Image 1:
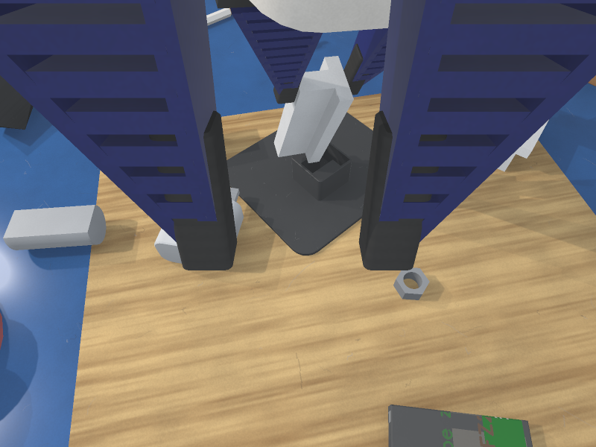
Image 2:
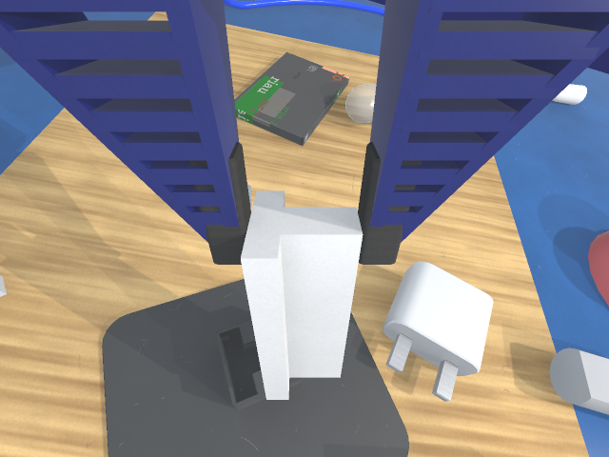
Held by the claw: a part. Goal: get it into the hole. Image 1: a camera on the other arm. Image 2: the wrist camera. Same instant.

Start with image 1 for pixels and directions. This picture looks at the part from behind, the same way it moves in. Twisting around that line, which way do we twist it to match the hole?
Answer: Counterclockwise.
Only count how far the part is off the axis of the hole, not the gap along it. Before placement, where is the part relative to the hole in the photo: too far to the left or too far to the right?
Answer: It's too far to the left.
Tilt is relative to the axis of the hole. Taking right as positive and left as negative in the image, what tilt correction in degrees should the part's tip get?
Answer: 13.1°
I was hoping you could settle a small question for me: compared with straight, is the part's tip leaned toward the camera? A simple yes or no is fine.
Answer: No
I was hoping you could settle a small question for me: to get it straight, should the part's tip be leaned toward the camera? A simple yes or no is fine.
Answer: Yes
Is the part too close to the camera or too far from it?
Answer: Too close
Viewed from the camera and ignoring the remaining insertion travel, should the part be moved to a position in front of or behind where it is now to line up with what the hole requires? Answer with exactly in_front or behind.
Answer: behind
